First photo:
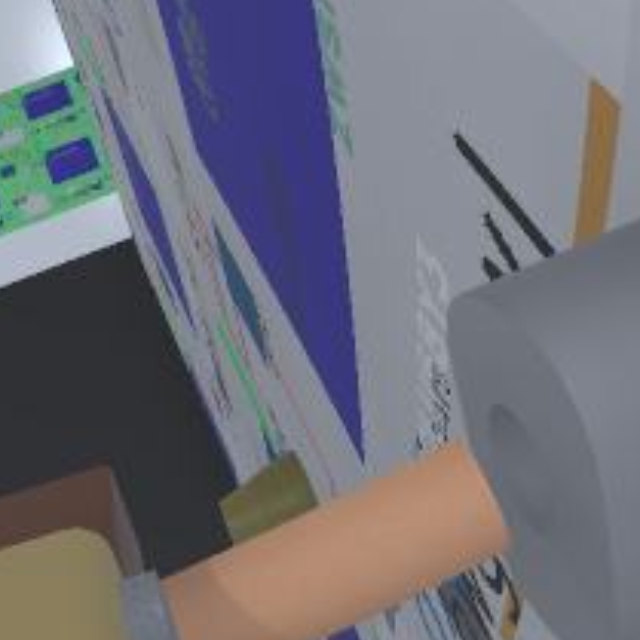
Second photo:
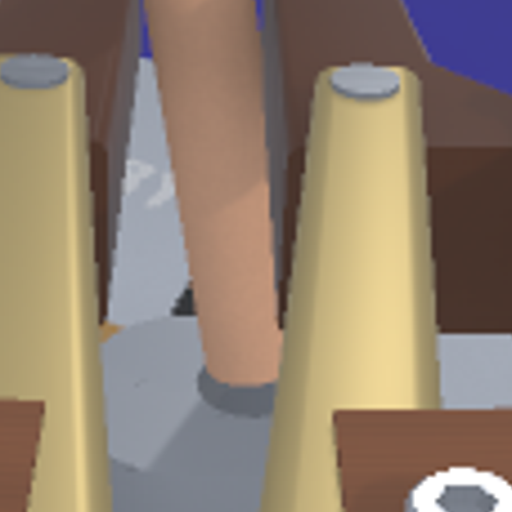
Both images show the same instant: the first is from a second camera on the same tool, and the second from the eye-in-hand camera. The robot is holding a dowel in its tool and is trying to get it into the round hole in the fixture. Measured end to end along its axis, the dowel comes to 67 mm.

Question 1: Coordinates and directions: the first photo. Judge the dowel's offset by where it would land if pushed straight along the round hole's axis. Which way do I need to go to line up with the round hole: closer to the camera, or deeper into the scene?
Deeper into the scene.
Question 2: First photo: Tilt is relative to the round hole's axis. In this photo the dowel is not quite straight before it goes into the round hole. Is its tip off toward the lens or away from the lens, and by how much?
Toward the lens, 10°
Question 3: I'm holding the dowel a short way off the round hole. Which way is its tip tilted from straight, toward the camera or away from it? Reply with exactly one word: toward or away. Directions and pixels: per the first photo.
toward
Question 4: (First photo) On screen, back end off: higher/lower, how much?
Lower, 4°
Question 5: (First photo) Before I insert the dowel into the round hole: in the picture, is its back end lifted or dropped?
Dropped
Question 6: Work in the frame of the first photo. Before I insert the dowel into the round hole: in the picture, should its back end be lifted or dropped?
Lifted
